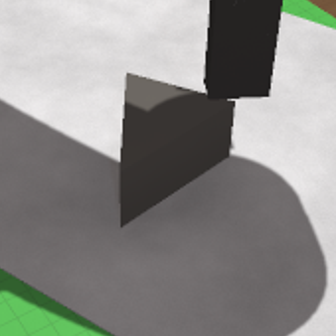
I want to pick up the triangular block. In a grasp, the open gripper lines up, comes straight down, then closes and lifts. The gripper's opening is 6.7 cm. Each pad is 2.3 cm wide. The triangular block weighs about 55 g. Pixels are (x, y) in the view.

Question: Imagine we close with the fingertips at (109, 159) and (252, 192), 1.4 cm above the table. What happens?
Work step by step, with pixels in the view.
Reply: Way in: clear.
The fingers overlap it by 1.9 cm from their tips.
Width at the pads: 2.9 cm
Once gripped, the pads press on it about 25° from head-on.
Weight: about 55 g
Center of mass: (160, 141), 1.6 cm horizontally from the middle of where it's gripped
The pads can hold that.
Answer: It's held firmly, and lifts cleanly.
